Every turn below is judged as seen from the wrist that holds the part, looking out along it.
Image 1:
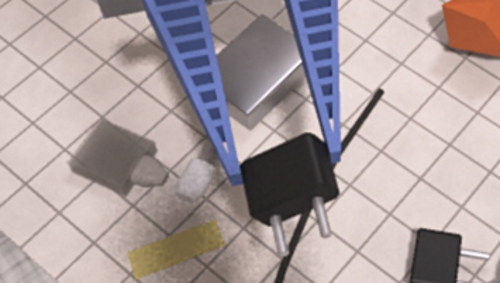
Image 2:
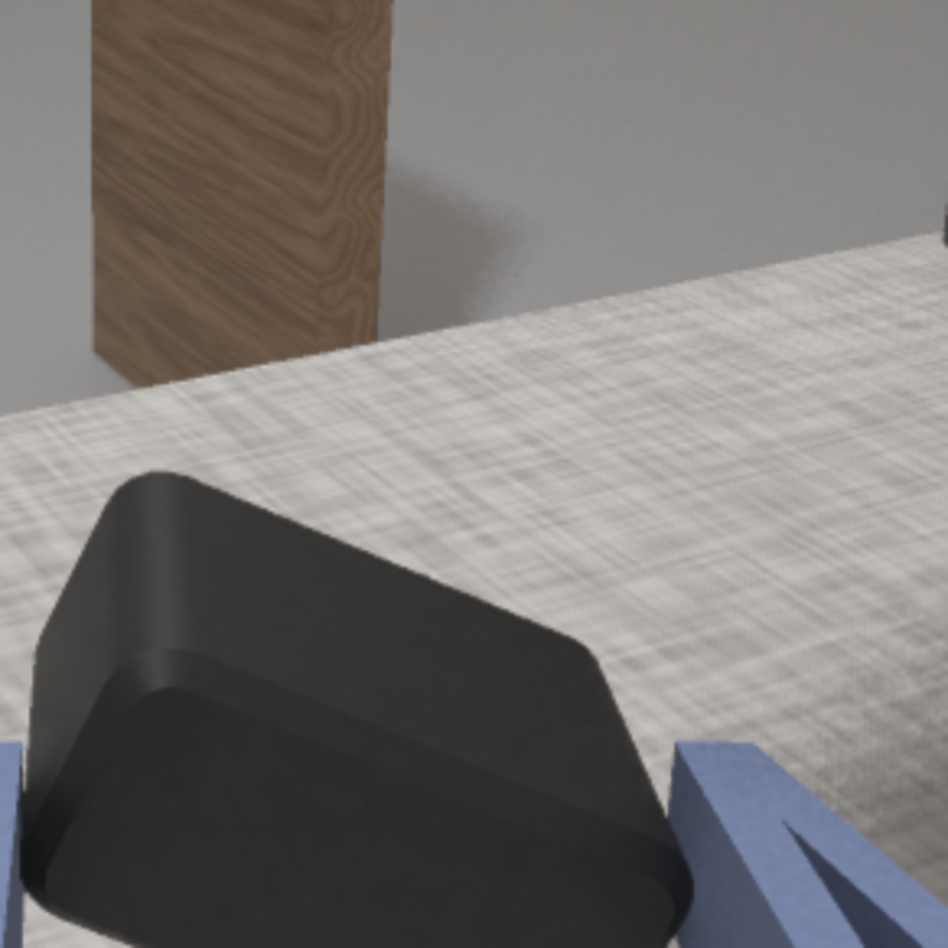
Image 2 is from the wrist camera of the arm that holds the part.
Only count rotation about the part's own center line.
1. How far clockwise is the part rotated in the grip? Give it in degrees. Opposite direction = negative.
24
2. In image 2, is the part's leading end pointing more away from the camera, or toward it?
Away
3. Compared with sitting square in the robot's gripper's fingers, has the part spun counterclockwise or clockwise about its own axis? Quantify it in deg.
Clockwise, 24°
